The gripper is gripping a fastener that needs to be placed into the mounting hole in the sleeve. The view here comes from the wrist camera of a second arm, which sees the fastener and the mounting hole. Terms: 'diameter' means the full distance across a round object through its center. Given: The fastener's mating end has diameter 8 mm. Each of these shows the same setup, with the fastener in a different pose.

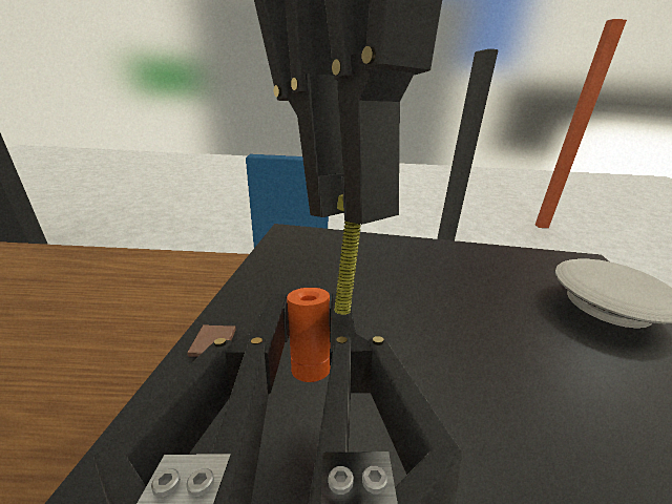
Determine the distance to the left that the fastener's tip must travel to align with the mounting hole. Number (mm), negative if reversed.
+17.2

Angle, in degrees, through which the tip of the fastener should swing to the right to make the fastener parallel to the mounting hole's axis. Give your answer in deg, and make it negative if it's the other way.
+6

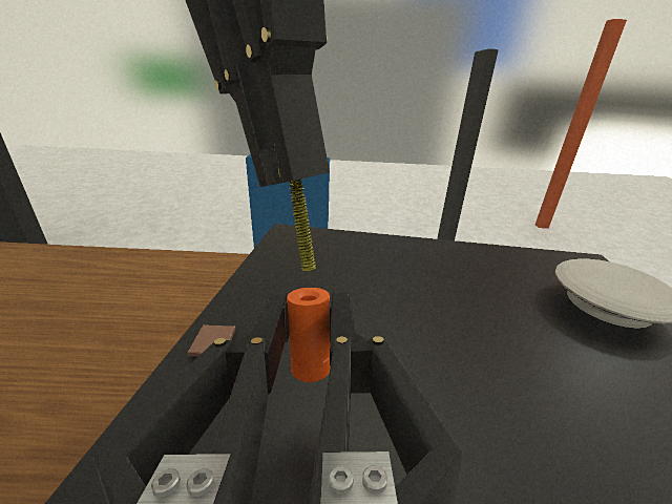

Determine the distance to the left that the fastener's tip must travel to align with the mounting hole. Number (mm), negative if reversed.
+0.9

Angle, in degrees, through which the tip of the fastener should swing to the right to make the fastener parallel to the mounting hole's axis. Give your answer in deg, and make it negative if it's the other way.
-6
